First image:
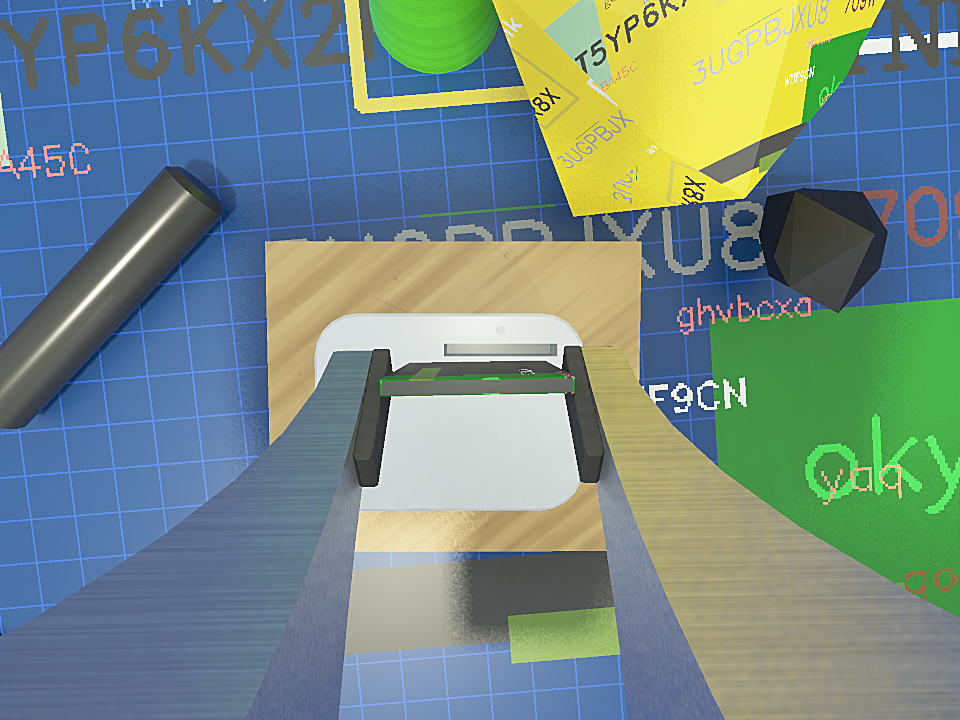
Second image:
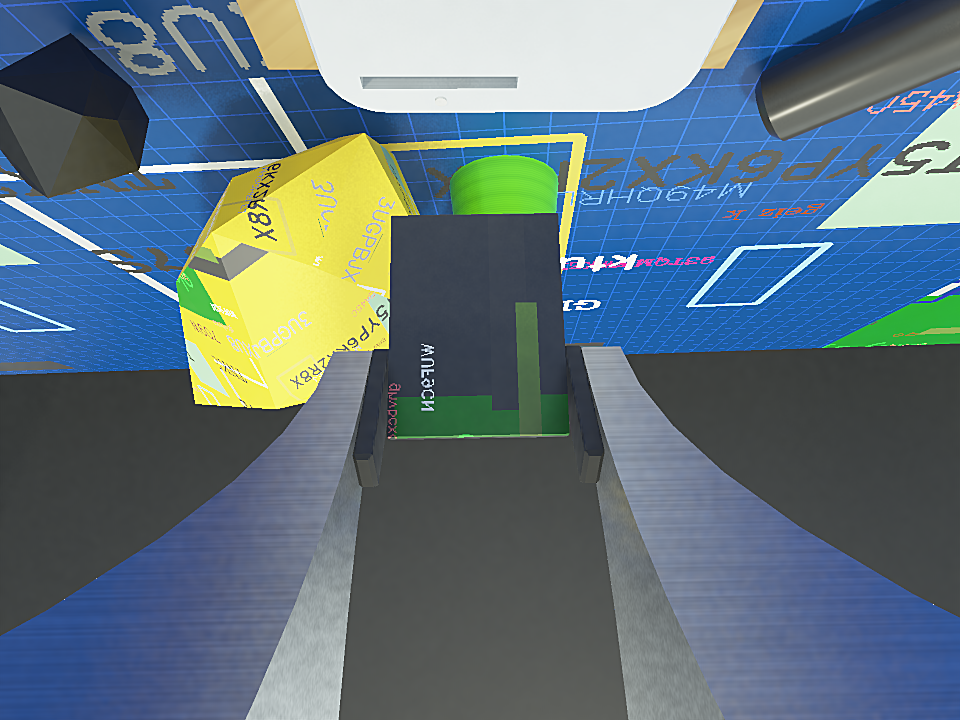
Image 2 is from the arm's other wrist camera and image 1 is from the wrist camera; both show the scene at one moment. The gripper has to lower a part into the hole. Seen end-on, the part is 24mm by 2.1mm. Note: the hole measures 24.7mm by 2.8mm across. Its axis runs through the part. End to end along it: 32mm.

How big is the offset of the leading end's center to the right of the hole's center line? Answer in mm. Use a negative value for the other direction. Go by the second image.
5.1
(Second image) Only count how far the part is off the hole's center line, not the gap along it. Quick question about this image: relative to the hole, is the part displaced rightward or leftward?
It's displaced rightward.
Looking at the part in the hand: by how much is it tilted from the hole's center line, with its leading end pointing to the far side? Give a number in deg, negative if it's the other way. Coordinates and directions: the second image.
0
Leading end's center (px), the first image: (477, 367)
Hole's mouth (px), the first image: (500, 350)
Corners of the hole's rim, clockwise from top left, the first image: (444, 343), (557, 343), (557, 356), (444, 356)
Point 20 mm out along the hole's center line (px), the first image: (505, 355)
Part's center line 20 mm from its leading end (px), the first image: (477, 377)
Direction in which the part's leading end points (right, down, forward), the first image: [-0.01, -0.06, 1.00]
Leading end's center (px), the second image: (474, 216)
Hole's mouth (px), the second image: (439, 82)
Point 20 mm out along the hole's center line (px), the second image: (439, 197)
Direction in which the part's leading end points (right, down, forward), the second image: [-0.02, -0.97, 0.23]
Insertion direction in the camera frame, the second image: [-0.02, -0.97, 0.23]
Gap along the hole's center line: 24.2 mm
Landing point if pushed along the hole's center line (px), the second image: (472, 73)
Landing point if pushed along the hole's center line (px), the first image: (477, 359)
